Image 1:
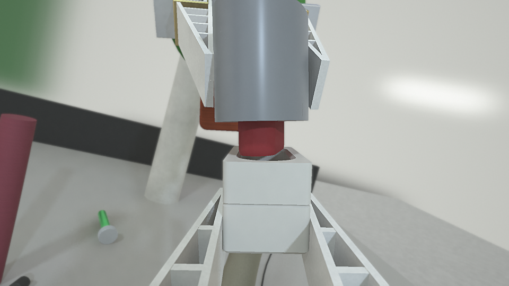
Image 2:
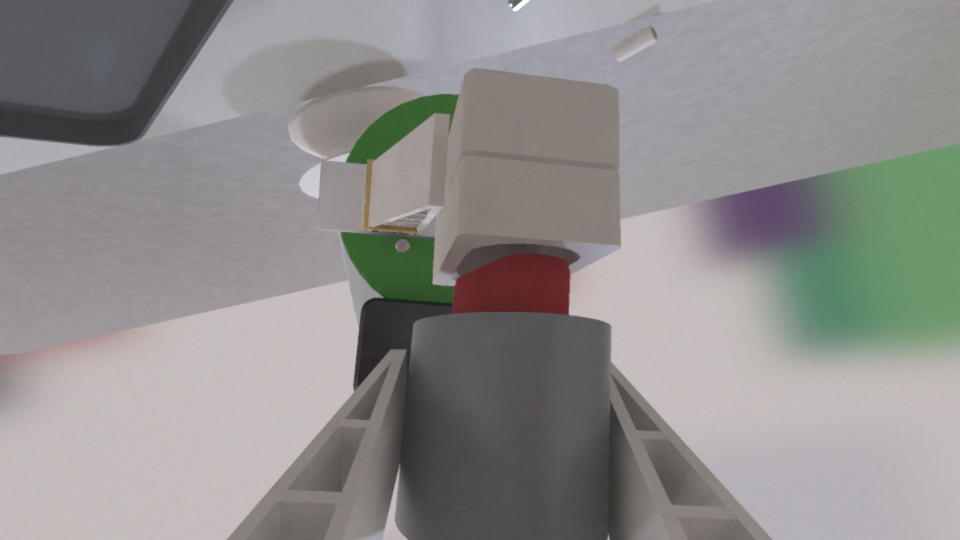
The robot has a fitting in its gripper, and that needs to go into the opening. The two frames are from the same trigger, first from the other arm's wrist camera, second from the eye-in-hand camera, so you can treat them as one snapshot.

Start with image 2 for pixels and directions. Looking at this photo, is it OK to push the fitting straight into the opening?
Not yet. Roll the fitting 12.8° counterclockwise, as seen from its rear end. Then guide it straight in.
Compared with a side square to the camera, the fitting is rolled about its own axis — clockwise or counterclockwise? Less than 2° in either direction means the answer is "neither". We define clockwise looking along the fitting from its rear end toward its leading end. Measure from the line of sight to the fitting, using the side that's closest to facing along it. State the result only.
clockwise
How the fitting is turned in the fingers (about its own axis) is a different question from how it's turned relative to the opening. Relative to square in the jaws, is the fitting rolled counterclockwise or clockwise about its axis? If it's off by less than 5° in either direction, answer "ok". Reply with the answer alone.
clockwise
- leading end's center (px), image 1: (264, 151)
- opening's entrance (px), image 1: (264, 152)
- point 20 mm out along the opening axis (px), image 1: (266, 90)
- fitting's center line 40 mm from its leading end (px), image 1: (262, 24)
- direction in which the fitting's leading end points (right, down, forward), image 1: [0.02, 1.00, 0.07]
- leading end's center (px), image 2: (506, 272)
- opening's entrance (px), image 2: (508, 269)
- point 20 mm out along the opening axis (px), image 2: (504, 389)
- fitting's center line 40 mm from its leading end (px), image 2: (491, 523)
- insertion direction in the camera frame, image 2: [0.04, -0.98, 0.19]
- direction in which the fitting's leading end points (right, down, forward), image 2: [0.07, -0.97, 0.21]
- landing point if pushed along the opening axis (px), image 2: (506, 269)
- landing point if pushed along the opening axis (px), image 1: (264, 152)
